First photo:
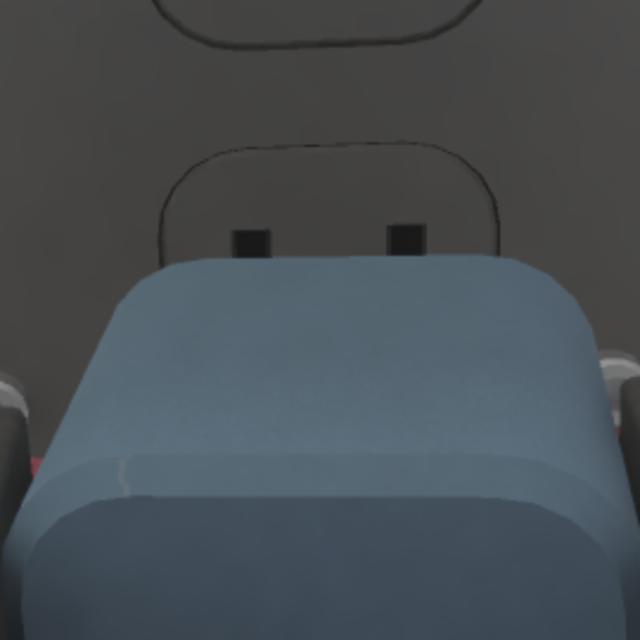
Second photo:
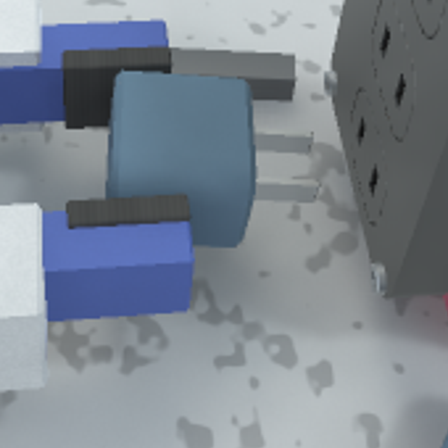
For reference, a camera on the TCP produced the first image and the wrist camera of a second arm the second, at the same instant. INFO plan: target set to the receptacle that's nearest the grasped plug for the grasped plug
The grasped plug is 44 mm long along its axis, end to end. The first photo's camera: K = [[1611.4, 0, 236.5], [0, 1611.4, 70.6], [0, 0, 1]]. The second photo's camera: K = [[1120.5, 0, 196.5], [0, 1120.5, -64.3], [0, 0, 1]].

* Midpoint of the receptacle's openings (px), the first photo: [329, 272]
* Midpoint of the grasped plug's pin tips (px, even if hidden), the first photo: [360, 343]
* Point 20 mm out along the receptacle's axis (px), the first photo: [339, 394]
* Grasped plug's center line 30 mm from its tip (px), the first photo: [338, 559]
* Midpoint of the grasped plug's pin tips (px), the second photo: [314, 166]
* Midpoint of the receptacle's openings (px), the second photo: [367, 155]
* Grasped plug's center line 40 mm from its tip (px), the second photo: [129, 155]
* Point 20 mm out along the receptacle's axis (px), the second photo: [276, 161]
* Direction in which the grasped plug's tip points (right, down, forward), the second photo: [0.99, 0.08, 0.10]
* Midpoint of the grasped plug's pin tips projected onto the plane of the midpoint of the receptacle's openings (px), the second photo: [368, 163]
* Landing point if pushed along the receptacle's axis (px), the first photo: [352, 274]
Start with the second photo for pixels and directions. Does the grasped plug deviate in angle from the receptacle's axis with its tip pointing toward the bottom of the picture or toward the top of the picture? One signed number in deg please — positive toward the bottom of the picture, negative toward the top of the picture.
7
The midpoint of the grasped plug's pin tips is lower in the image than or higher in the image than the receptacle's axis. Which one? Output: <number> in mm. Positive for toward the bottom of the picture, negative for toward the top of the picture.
1.7
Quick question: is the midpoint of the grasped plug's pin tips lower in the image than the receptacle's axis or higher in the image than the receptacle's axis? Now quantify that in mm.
Lower, 1.7 mm
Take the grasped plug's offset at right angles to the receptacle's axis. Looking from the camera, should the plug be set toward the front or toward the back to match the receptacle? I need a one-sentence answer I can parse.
It should be set toward the back.
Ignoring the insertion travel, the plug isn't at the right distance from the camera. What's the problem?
It's too close to the camera.
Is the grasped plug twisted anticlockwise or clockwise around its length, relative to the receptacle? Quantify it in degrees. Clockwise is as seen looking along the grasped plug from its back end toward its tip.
Anticlockwise, 1 degree
